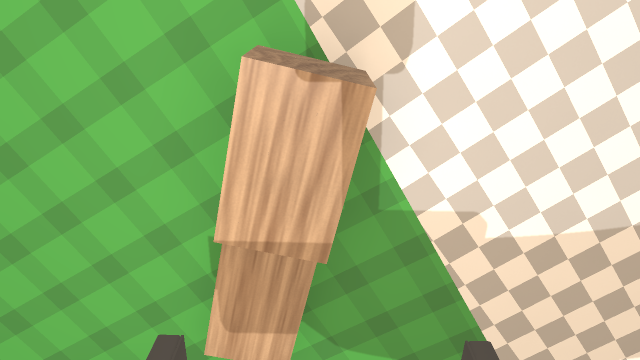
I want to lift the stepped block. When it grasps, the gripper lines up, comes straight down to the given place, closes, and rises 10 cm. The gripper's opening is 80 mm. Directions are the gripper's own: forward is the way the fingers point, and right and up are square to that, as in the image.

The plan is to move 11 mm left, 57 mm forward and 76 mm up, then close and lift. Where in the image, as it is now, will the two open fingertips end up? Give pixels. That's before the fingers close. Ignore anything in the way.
(182, 59) and (413, 65)

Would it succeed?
Yes.
